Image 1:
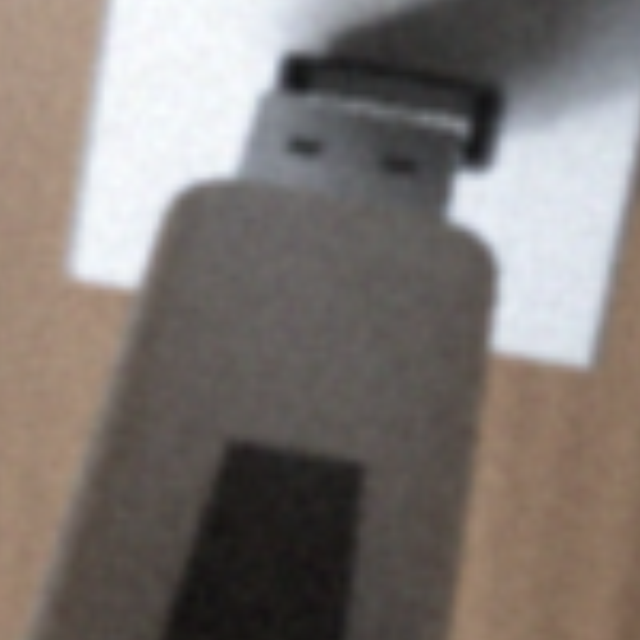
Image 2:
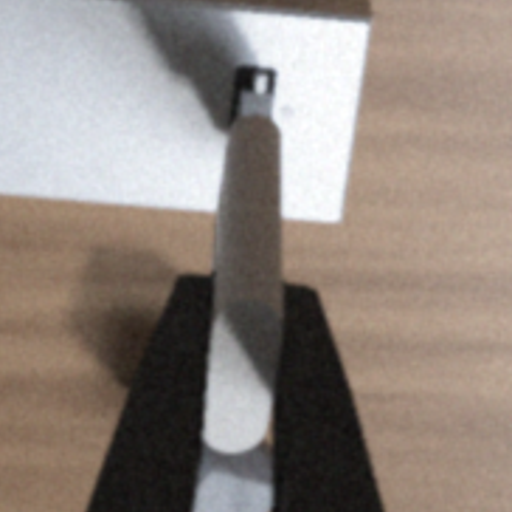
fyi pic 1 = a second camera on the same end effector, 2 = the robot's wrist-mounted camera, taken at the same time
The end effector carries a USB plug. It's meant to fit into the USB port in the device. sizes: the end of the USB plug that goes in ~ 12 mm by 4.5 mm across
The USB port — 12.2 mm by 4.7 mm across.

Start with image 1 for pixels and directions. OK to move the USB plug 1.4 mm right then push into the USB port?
Yes. It's already straight, so go ahead.
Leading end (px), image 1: (356, 140)
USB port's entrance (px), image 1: (386, 112)
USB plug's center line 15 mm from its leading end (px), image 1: (323, 280)
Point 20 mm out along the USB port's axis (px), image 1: (346, 302)
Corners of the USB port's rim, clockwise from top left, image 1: (289, 59), (496, 96), (483, 165), (277, 129)
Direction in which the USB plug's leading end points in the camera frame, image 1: [0.00, -0.35, 0.94]
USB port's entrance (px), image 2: (251, 109)
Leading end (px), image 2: (250, 130)
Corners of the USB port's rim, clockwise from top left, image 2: (240, 68), (273, 71), (263, 149), (230, 146)
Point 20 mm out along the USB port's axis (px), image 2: (250, 184)
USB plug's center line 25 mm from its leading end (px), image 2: (246, 231)
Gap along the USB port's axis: 3.5 mm
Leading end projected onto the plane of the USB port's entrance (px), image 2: (250, 118)
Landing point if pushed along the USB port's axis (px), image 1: (363, 109)
